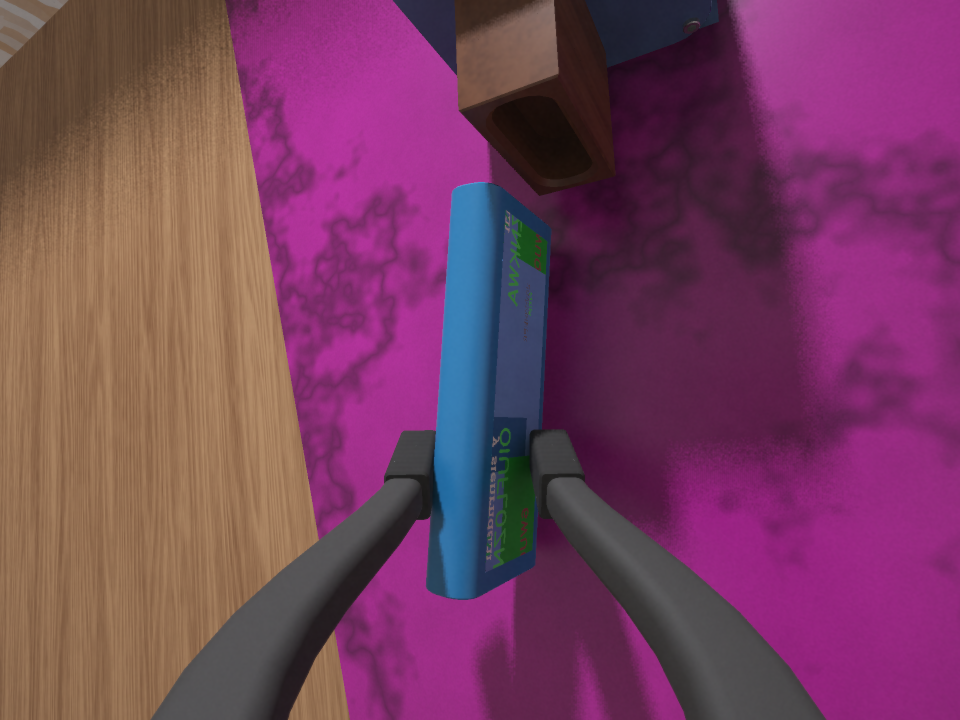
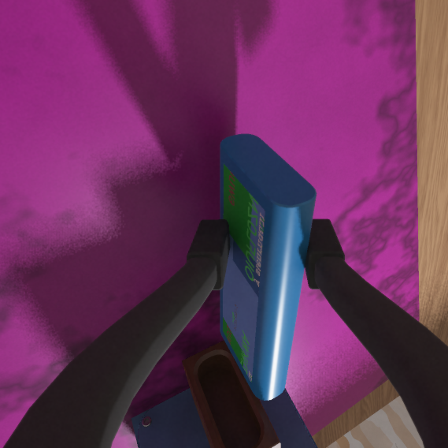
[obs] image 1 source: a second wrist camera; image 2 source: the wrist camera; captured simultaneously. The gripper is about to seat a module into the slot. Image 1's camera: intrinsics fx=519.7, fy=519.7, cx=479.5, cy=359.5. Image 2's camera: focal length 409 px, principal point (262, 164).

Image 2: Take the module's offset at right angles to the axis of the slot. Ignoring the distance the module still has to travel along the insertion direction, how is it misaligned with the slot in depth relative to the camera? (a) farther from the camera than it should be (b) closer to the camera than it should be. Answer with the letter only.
a

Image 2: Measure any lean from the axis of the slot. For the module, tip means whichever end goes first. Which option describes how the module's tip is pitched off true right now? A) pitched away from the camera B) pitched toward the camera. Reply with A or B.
B

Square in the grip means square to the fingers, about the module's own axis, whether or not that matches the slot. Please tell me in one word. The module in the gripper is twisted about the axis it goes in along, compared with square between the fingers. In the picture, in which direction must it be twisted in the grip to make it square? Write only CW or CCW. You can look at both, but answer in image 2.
CW

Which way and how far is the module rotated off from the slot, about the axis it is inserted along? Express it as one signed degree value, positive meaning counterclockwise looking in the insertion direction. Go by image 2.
+3°

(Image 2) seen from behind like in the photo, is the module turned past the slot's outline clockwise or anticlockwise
anticlockwise

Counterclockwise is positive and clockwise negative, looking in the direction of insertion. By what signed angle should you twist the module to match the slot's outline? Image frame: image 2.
-3°

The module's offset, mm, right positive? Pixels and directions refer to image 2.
12.3 mm

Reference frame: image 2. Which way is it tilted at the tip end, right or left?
left

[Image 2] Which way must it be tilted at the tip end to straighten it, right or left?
right

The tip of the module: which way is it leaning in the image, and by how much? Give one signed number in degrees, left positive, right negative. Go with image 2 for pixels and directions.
6°
